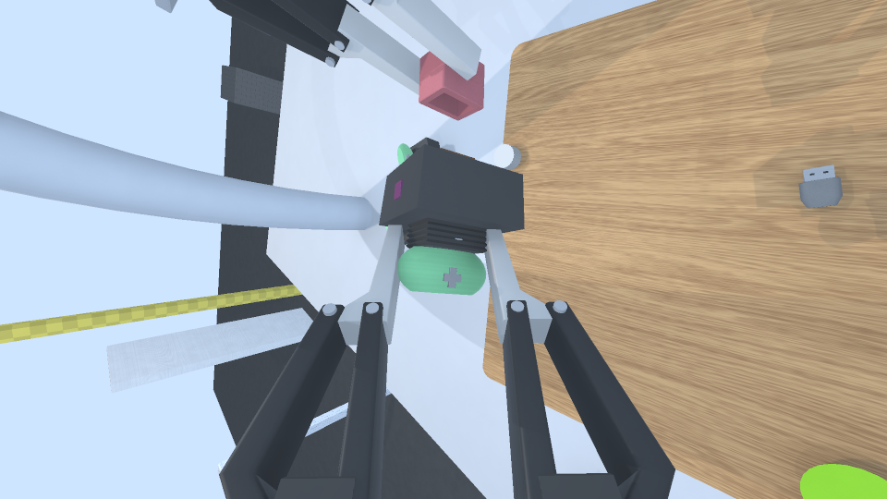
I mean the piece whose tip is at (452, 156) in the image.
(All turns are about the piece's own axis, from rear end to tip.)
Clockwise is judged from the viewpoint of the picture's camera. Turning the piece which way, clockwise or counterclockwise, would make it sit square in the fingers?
counterclockwise
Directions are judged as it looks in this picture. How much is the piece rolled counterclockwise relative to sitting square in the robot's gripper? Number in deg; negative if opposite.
-29
